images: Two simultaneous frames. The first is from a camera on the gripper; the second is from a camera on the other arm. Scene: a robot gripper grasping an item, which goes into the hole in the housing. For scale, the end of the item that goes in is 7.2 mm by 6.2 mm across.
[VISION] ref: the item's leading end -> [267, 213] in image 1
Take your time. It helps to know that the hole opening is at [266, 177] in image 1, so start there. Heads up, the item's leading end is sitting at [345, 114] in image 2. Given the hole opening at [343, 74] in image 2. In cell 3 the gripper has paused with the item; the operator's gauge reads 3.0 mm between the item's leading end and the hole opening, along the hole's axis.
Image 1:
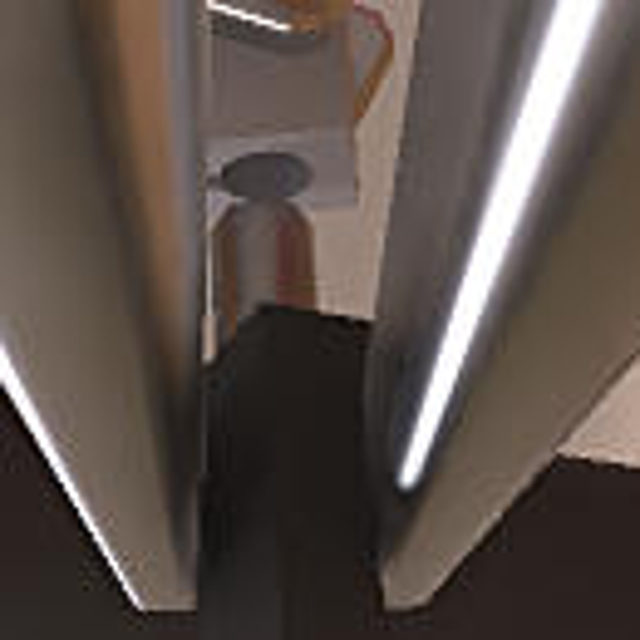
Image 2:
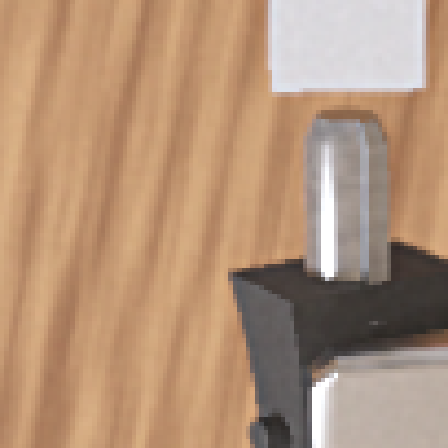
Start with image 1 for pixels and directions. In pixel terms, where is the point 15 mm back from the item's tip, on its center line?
[278, 409]
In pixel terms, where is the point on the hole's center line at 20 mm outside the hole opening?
[277, 438]
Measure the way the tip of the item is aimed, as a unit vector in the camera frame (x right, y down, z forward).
[-0.04, -0.93, 0.35]
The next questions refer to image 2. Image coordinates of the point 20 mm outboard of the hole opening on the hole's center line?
[346, 341]
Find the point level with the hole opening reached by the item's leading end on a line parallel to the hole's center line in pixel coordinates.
[345, 74]
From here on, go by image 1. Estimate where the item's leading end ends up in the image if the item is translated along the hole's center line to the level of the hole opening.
[266, 176]
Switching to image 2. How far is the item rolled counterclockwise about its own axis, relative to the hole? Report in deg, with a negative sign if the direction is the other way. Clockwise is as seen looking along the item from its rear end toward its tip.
-30
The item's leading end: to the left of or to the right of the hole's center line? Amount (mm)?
0.1 mm right
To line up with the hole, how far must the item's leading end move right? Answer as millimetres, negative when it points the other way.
-0.1
